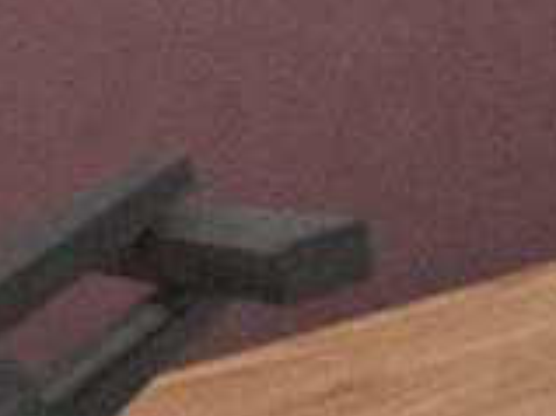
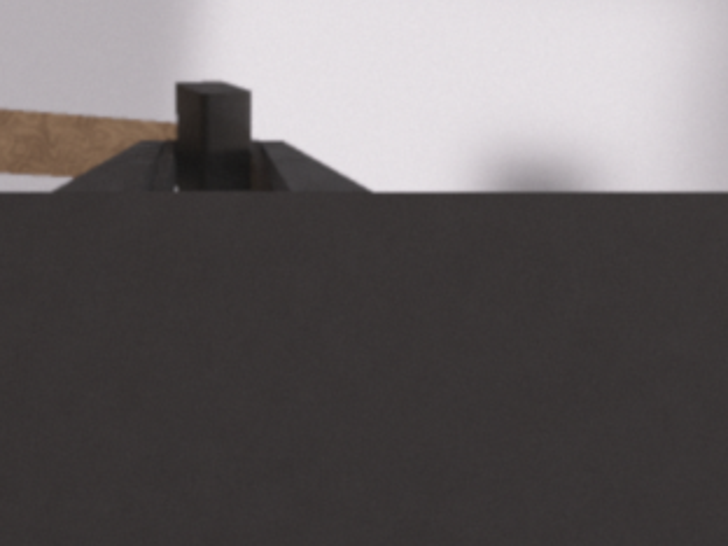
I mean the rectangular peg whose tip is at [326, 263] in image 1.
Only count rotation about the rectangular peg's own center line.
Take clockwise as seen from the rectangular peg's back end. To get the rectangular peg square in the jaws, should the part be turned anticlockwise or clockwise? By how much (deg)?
clockwise, 18°
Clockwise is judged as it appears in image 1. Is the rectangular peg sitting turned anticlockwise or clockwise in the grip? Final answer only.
clockwise
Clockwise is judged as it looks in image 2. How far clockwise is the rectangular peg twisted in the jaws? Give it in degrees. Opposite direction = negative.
-18
